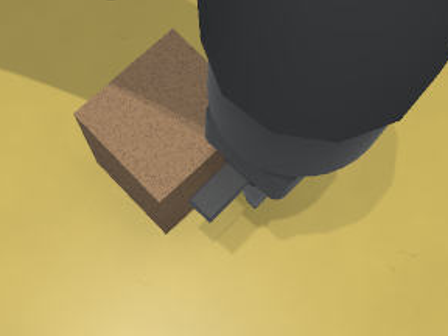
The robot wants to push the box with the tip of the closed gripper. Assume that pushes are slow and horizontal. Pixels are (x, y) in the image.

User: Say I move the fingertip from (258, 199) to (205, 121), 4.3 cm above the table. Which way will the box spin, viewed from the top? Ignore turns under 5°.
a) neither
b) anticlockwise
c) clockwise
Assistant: b
